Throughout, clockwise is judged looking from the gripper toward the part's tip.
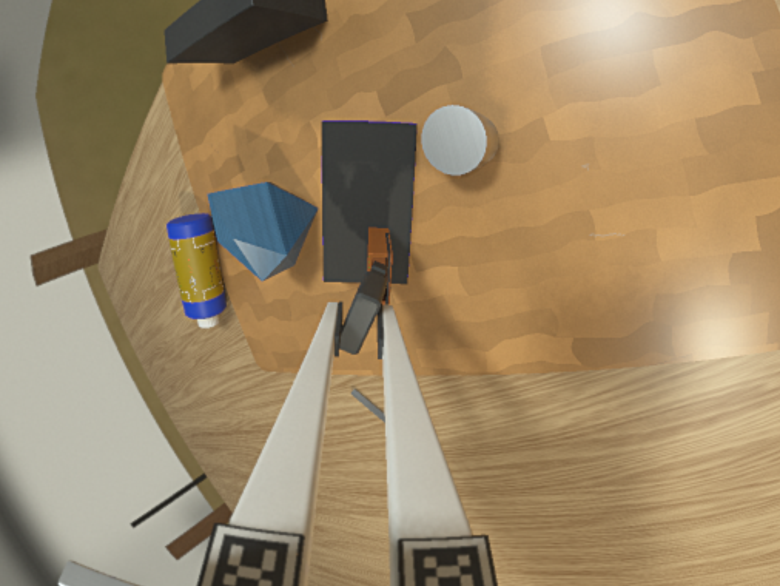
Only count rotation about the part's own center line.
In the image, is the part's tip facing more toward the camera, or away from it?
Away

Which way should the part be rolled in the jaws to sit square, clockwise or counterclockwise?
Counterclockwise
